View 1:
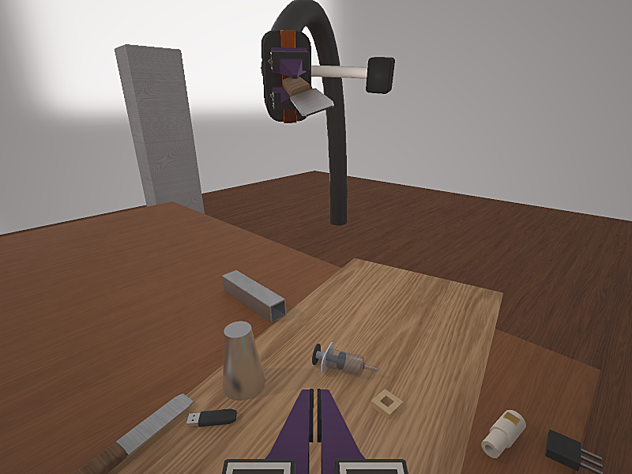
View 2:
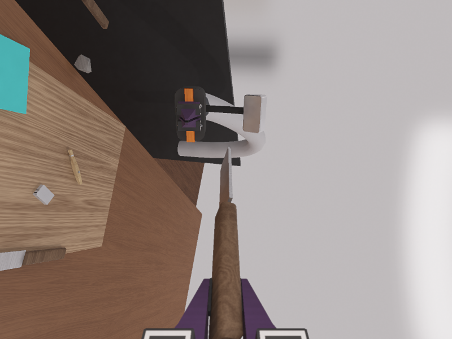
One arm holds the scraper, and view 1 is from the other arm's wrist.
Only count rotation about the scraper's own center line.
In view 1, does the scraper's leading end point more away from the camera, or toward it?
Toward
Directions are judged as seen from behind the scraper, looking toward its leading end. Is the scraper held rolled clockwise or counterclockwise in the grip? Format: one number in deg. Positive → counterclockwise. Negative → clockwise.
-17.6
